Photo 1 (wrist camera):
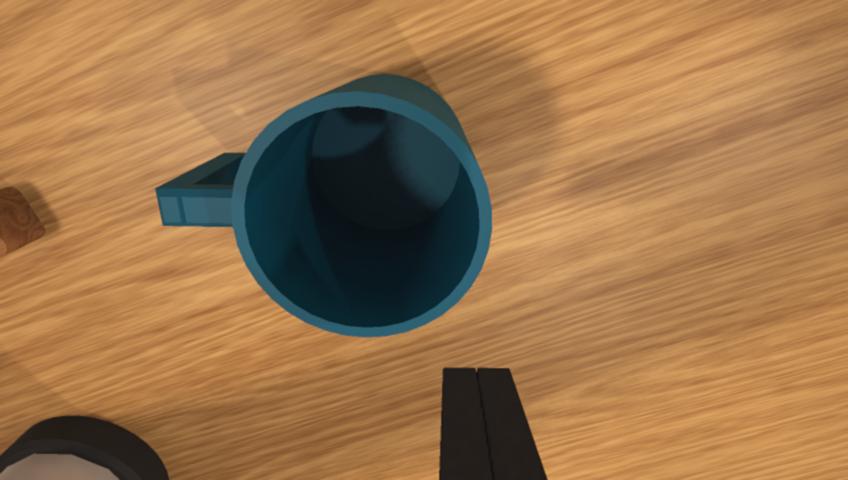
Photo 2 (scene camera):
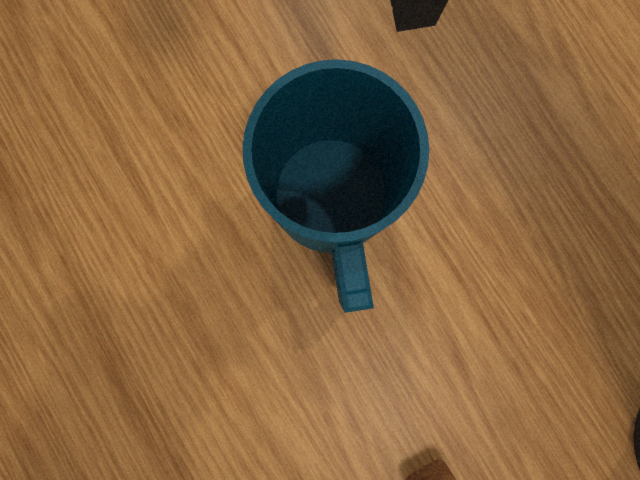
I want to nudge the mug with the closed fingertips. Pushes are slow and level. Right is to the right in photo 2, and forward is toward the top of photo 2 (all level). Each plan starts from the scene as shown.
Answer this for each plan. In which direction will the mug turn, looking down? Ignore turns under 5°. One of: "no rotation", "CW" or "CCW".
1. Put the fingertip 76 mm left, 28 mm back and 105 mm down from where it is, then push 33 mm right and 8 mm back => no rotation
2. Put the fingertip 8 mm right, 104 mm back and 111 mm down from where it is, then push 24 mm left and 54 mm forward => no rotation
